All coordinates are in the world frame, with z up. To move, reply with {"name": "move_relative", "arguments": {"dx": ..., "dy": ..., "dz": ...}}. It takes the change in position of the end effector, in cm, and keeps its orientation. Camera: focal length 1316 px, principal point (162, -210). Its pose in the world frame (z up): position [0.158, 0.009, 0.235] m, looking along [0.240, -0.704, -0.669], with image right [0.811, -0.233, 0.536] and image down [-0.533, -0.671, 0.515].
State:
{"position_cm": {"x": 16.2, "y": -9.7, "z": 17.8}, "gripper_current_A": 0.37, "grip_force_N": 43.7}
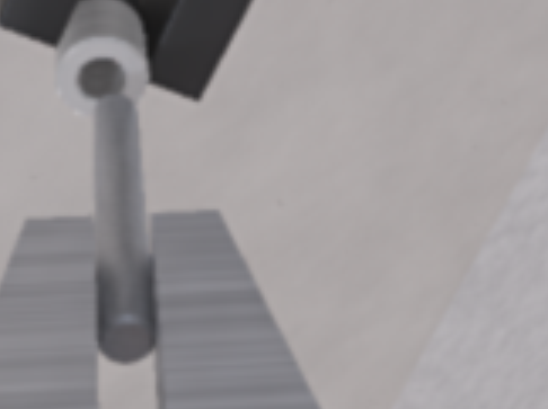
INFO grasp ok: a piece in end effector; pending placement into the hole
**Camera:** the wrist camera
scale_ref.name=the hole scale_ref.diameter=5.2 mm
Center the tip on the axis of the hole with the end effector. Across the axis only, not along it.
{"name": "move_relative", "arguments": {"dx": 0.0, "dy": 0.2, "dz": -0.1}}
